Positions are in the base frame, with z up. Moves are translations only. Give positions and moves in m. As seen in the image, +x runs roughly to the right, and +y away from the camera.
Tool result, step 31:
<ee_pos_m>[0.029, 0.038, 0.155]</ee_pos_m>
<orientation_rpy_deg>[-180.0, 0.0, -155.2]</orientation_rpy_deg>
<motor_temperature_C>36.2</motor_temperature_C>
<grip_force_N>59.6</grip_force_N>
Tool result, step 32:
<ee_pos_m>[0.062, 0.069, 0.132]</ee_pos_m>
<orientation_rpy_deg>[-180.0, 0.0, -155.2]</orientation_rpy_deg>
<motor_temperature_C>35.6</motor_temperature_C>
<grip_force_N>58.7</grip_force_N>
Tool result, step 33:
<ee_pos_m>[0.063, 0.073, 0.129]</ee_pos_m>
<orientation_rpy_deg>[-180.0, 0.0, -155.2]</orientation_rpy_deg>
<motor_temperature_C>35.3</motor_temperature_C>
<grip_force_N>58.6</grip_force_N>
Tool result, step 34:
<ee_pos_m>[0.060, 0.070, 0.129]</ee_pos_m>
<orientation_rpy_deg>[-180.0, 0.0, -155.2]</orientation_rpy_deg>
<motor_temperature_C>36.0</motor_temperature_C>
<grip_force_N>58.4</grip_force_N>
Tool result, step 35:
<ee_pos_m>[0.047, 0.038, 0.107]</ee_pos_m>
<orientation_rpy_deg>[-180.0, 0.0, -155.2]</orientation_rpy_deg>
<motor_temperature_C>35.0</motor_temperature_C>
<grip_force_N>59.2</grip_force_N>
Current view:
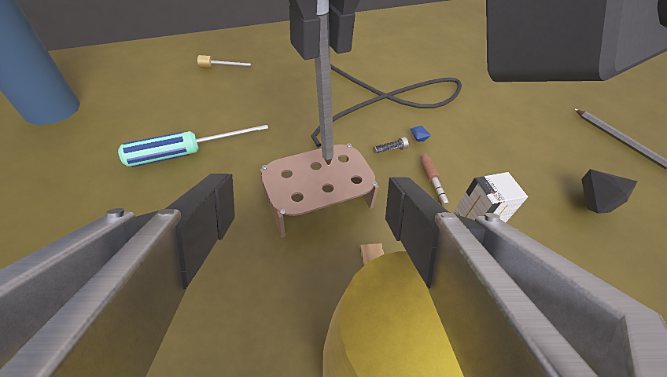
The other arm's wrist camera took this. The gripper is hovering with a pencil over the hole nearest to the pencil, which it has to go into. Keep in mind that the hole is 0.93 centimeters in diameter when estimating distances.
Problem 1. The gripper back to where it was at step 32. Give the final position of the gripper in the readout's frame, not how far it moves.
[0.062, 0.069, 0.132]

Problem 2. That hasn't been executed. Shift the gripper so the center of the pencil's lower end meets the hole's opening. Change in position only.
[0.001, -0.002, -0.023]
